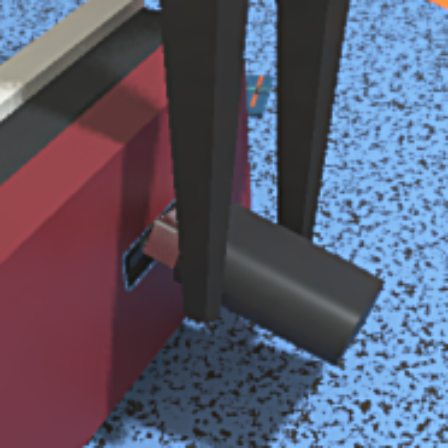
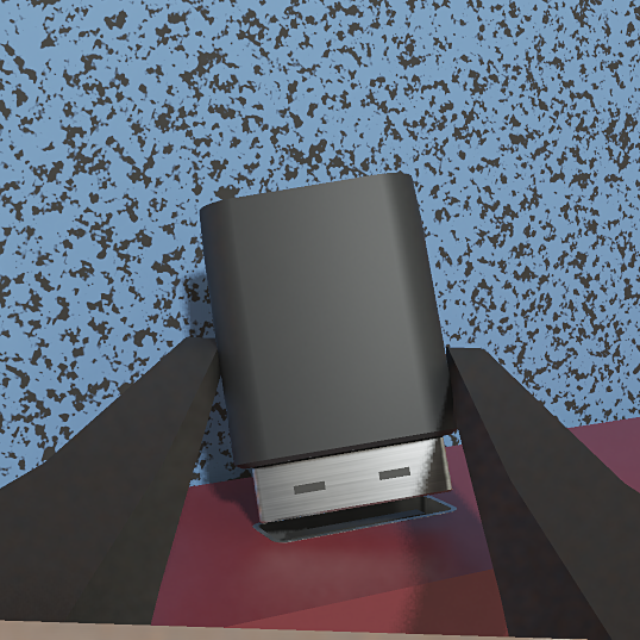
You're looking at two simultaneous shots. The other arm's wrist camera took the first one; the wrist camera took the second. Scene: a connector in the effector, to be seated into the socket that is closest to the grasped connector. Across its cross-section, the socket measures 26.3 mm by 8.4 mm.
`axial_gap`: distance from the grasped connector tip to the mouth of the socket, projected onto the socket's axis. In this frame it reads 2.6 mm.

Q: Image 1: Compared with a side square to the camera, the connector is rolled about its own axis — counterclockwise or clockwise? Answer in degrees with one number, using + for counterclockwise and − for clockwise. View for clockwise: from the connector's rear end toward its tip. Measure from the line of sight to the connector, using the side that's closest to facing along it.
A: 21

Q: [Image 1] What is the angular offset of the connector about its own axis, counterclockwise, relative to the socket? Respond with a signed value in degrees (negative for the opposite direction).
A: -26

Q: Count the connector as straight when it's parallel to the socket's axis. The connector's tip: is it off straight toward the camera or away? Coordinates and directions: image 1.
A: Toward, by 12°.

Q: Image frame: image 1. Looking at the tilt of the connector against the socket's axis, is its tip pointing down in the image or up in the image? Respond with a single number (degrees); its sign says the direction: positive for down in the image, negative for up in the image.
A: -11

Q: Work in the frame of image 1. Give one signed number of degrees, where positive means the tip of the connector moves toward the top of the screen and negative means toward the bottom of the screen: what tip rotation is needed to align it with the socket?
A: -11

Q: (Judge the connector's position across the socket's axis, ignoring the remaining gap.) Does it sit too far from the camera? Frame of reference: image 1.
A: No.

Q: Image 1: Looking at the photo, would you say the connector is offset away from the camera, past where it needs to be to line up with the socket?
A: No

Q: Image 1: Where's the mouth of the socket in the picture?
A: (160, 235)

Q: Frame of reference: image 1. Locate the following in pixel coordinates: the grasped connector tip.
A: (173, 222)

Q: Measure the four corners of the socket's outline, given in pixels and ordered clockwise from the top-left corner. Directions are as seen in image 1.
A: (190, 184), (193, 215), (128, 290), (123, 257)

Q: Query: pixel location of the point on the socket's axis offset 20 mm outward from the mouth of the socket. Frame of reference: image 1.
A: (246, 261)

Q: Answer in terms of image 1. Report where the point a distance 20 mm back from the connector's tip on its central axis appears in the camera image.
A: (259, 267)

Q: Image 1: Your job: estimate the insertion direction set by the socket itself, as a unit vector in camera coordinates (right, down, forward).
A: [-0.89, -0.26, 0.37]

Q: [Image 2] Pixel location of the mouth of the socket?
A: (356, 517)

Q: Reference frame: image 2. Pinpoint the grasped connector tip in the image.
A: (356, 506)

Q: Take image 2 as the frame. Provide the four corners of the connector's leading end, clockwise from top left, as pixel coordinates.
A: (259, 523), (264, 520), (448, 489), (453, 491)

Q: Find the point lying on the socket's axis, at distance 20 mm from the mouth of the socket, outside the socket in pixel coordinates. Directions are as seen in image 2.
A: (351, 372)

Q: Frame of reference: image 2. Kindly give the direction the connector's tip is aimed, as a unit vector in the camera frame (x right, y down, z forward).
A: [0.16, 0.97, -0.16]

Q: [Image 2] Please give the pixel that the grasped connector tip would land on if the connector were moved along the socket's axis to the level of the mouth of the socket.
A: (357, 525)

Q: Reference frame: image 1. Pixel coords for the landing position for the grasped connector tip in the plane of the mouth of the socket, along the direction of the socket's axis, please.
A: (162, 219)
